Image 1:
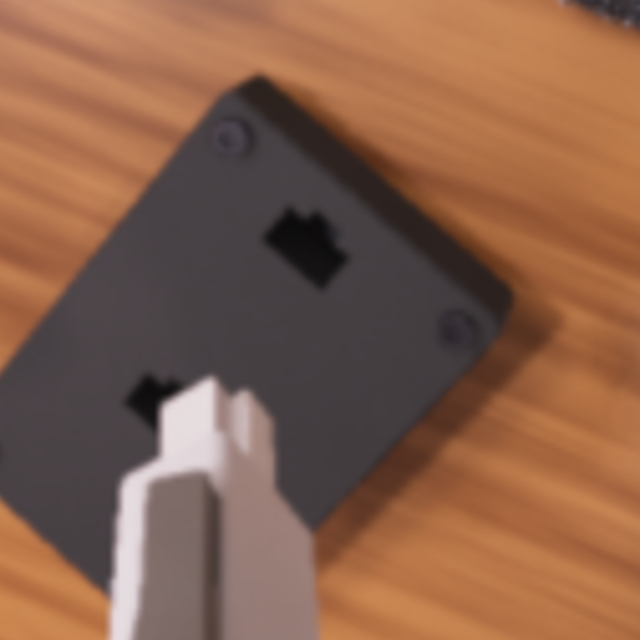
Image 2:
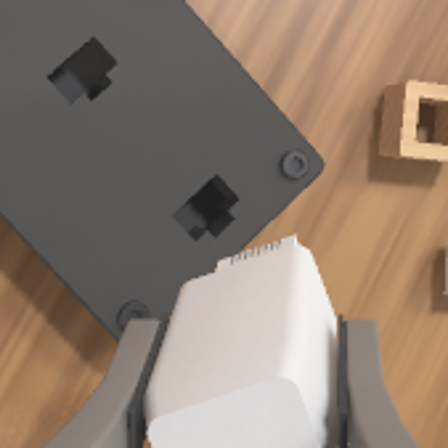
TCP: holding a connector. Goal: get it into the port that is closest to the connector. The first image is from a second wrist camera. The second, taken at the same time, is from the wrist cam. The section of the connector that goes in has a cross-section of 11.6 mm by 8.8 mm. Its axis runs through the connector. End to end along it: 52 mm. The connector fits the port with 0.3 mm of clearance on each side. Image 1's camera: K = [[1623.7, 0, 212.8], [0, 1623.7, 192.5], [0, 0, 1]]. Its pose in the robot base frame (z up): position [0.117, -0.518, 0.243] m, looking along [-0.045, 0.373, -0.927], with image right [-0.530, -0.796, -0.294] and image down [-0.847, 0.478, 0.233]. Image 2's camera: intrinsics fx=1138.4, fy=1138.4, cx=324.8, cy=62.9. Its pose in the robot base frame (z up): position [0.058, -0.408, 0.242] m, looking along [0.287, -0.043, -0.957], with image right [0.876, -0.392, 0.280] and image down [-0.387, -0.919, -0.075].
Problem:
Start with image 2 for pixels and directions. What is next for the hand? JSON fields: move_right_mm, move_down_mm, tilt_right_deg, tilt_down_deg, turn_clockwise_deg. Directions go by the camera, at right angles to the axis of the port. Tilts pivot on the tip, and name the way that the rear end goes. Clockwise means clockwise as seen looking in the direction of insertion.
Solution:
{"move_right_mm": 3.3, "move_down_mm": -5.6, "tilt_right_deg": 16, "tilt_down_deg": -14, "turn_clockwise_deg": -21}
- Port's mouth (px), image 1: (305,248)
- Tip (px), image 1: (217,426)
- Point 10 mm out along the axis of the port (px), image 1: (288,266)
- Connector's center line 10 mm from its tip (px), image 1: (217,482)
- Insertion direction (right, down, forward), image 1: [0.29, -0.23, 0.93]
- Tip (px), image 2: (264,268)
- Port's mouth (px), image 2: (206,207)
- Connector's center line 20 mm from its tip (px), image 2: (256,322)
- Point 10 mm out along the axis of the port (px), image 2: (215,209)
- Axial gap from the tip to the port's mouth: 64.9 mm
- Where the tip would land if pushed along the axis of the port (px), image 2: (189,236)
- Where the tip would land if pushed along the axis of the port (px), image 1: (345,266)

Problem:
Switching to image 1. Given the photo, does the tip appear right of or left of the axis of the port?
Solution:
Right

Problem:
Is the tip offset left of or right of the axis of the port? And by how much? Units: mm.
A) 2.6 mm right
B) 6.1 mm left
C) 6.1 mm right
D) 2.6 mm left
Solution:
C

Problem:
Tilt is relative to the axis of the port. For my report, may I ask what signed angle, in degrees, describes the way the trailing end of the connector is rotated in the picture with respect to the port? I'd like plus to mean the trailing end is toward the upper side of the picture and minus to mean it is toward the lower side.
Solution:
-13°

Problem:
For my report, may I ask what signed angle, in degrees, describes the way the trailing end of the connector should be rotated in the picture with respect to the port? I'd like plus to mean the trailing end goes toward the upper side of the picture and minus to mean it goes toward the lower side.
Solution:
+13°
